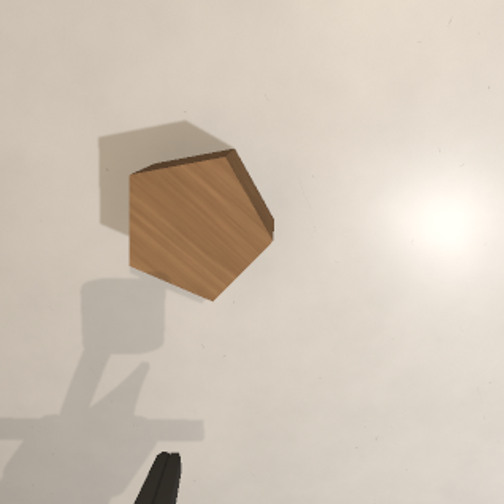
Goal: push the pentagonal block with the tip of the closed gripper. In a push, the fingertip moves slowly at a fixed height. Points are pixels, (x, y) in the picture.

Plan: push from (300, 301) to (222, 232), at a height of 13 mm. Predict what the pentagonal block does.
It slides along with almost no turn.
